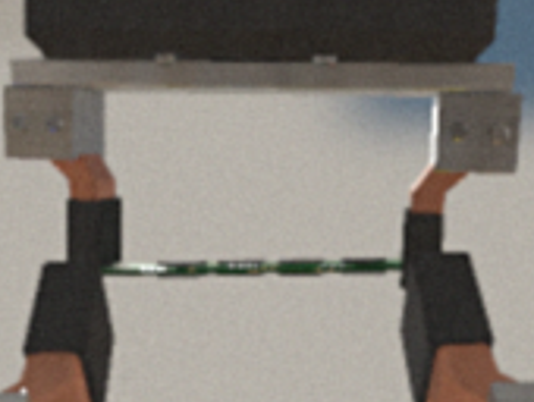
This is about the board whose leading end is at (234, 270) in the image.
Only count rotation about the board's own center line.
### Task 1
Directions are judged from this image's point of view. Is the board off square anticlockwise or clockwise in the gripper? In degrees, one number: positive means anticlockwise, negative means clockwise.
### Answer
4
